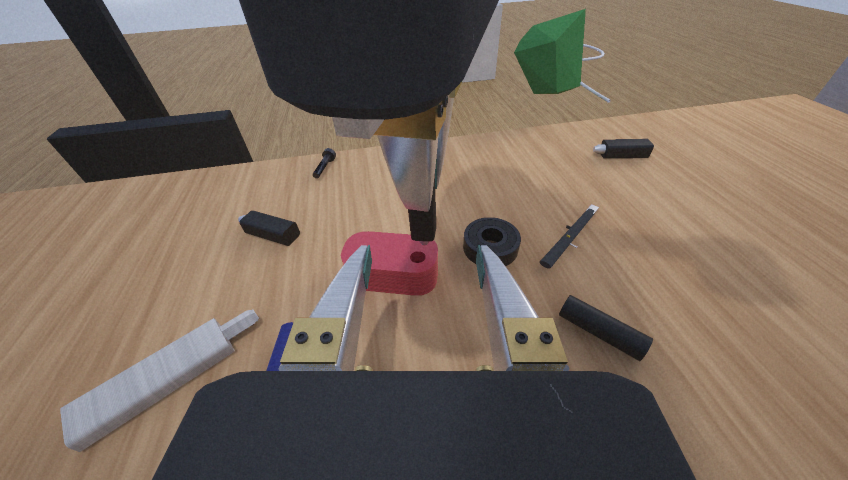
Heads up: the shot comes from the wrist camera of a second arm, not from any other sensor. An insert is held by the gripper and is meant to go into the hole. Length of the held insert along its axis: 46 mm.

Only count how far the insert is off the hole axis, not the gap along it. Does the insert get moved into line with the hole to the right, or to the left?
left
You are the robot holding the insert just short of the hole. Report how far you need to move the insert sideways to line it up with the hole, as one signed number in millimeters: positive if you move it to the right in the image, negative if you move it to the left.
-4.4 mm
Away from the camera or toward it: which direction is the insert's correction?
Toward the camera.
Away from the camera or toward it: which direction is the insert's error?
Away from the camera.
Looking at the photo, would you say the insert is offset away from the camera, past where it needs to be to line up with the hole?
Yes
